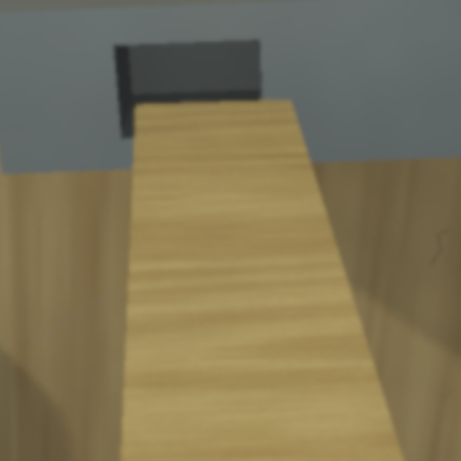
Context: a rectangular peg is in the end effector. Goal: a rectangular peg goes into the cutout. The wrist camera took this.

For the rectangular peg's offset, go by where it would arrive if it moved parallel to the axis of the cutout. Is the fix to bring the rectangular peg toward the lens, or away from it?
Toward the lens, 4.7 mm.
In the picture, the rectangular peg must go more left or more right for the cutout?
More left
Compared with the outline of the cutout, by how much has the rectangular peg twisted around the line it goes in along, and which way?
Clockwise, 2.2°.
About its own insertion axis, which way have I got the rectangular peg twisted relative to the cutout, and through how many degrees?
Clockwise, through 2.2 degrees.
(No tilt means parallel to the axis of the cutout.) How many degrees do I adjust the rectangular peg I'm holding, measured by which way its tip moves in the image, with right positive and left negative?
4.0°
